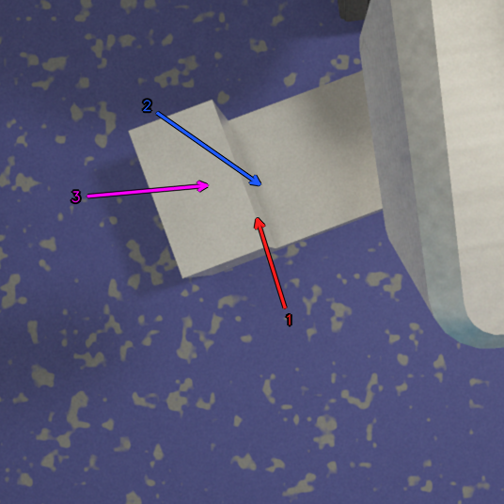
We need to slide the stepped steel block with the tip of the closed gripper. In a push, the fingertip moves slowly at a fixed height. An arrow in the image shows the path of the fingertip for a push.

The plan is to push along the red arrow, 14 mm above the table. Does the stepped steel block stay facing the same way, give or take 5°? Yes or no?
No
